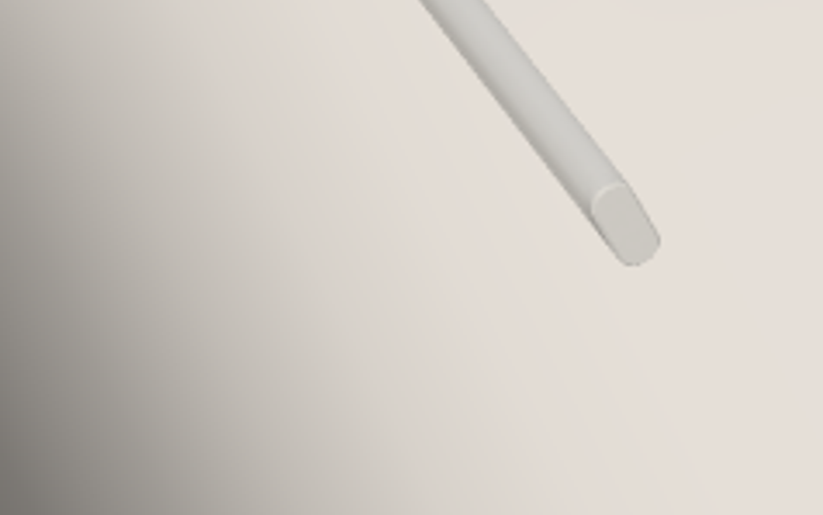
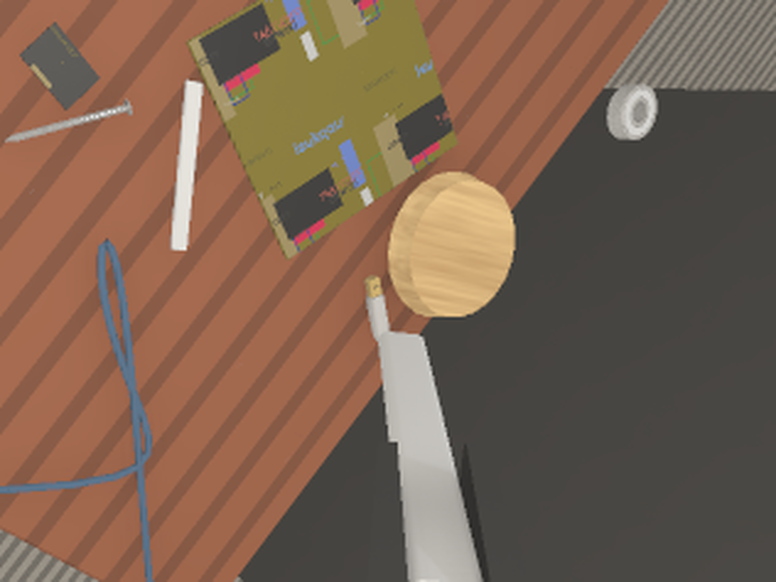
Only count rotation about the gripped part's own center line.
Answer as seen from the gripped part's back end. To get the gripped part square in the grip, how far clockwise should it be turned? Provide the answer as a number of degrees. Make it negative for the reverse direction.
-6
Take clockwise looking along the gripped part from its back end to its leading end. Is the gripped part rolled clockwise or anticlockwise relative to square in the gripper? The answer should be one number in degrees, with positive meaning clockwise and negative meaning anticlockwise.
6
